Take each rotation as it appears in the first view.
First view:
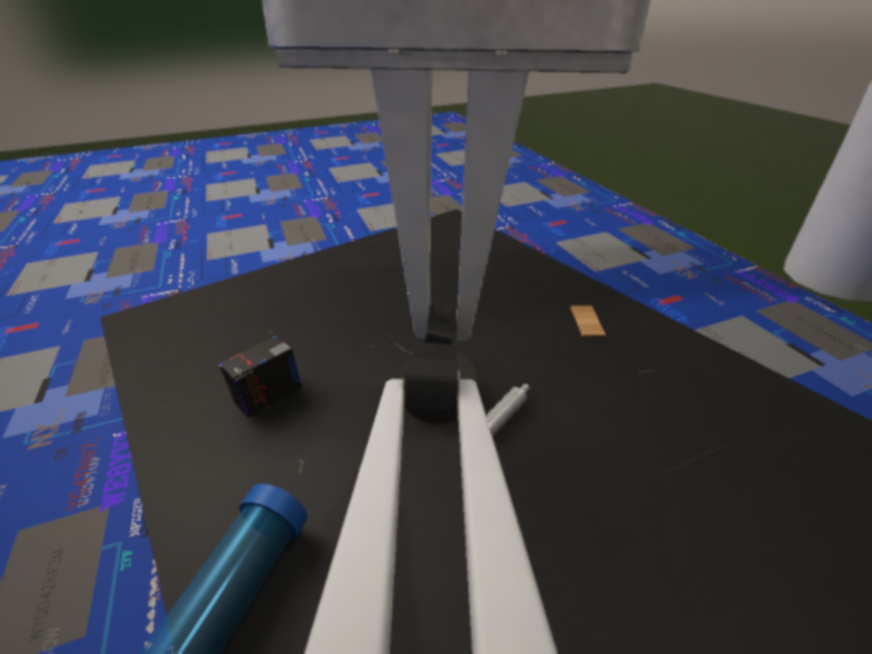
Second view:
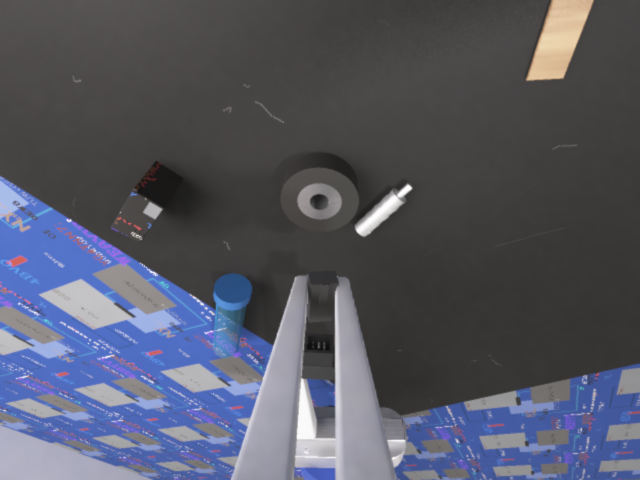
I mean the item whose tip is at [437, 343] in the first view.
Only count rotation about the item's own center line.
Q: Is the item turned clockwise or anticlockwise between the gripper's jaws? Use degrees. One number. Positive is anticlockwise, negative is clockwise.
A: -11
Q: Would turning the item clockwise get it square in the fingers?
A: no
